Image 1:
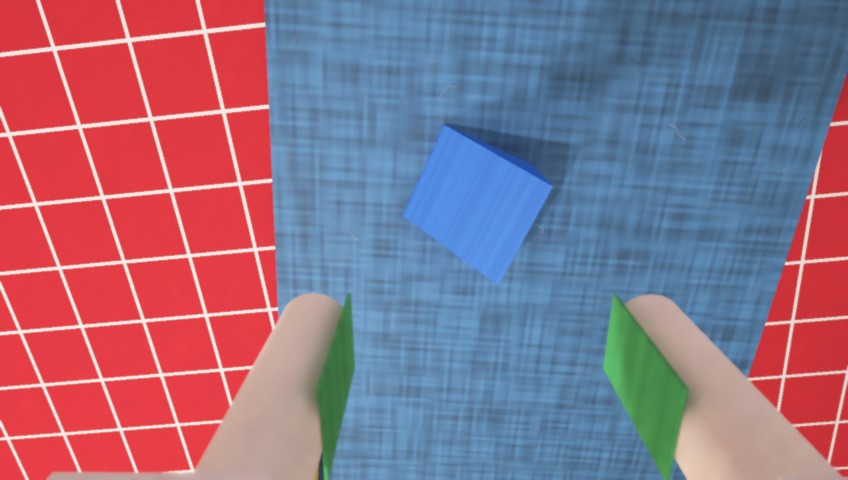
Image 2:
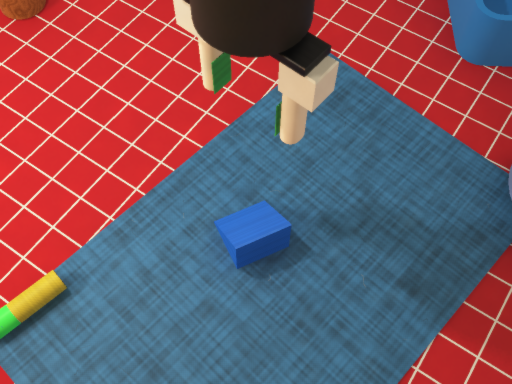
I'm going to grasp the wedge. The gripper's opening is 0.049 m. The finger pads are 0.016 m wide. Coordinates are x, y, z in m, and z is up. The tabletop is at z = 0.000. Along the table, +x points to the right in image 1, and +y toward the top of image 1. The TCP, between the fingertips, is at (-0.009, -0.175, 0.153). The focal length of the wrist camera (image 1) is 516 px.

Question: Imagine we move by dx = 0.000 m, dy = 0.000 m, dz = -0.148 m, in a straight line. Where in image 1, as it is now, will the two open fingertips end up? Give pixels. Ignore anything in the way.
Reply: (397, 167) and (503, 167)

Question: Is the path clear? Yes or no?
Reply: No

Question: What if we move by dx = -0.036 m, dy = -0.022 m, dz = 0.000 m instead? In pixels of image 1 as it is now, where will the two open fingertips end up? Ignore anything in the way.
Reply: (185, 422) and (420, 424)

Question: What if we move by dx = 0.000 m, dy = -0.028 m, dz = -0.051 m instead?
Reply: (381, 325) and (543, 326)

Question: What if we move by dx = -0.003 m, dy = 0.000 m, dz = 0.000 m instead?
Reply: (336, 331) and (590, 332)
